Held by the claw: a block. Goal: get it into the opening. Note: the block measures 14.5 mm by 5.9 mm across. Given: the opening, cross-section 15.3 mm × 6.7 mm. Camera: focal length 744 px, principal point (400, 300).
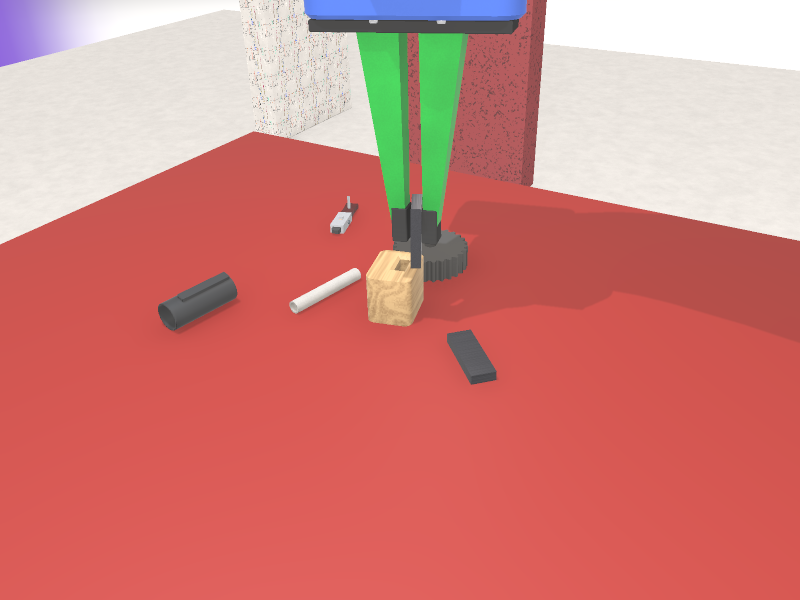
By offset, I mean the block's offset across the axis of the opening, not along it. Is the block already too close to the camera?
Yes
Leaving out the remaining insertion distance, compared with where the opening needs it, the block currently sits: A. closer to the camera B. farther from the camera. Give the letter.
A
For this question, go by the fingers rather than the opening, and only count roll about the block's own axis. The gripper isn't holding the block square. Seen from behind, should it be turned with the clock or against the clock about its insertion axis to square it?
It should be turned with the clock.
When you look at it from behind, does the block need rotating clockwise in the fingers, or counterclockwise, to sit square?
clockwise
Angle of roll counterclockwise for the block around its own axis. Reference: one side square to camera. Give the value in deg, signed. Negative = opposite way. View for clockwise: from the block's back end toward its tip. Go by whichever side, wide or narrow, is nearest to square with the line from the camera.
-2
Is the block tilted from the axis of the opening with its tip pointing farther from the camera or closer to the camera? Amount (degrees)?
11° farther
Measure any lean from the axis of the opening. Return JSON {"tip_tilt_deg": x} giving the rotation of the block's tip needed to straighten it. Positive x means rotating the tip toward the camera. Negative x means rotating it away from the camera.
{"tip_tilt_deg": 11}
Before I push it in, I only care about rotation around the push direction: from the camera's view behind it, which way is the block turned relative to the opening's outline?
Counterclockwise
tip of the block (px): (416, 260)
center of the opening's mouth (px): (402, 263)
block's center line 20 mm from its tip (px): (416, 233)
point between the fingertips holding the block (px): (416, 238)
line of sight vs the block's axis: 50°
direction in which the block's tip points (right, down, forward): [0.01, 0.73, 0.68]
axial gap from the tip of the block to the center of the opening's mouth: 9 mm
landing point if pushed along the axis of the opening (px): (416, 273)
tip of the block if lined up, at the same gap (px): (401, 250)
